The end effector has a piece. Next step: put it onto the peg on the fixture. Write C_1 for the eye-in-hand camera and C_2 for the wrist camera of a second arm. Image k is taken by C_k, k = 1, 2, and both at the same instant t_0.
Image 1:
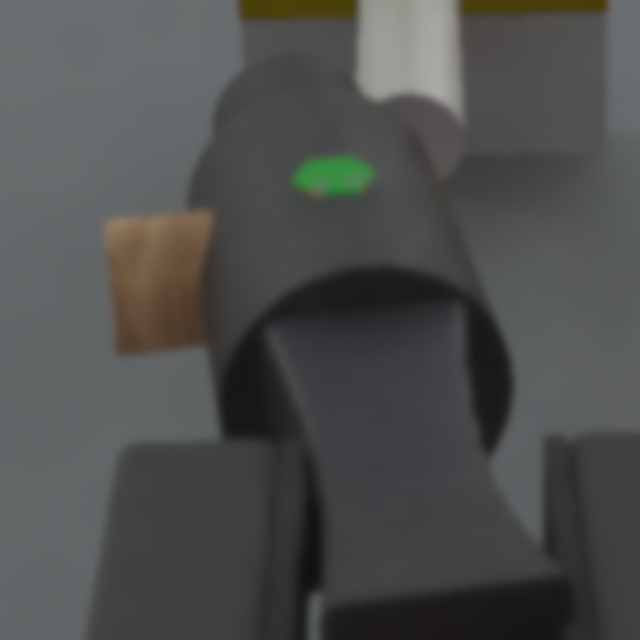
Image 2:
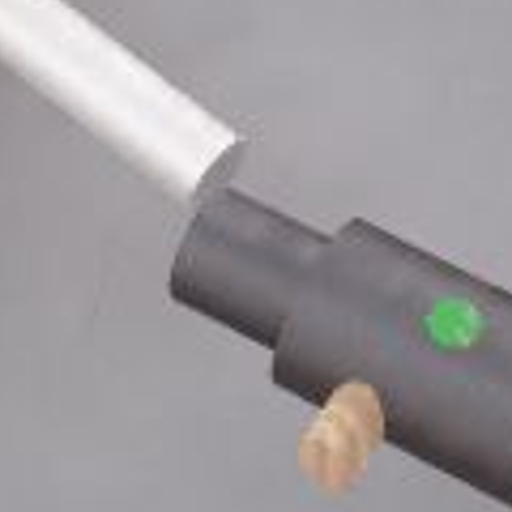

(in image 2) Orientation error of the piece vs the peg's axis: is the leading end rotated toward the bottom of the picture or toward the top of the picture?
down
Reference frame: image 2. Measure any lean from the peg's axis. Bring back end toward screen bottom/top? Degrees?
Toward screen bottom, 11°
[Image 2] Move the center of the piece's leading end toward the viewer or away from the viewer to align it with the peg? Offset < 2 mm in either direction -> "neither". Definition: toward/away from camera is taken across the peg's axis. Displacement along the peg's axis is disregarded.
away
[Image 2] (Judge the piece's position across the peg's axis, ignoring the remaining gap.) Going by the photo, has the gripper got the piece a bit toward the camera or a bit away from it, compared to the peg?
A bit toward the camera, 10.6 mm.
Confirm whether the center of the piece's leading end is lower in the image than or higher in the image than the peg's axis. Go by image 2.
lower
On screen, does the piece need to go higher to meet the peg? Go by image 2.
Yes
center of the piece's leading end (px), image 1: (290, 124)
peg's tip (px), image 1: (409, 141)
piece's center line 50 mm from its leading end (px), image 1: (366, 395)
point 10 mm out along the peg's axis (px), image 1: (409, 192)
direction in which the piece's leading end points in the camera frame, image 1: [-0.15, -0.28, 0.95]
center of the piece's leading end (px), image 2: (201, 243)
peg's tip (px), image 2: (218, 175)
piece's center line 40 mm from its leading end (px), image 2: (480, 384)
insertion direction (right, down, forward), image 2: [-0.76, -0.60, 0.23]
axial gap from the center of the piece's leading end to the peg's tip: 7.1 mm
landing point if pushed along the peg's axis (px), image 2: (159, 210)
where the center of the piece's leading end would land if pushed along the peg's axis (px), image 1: (293, 89)
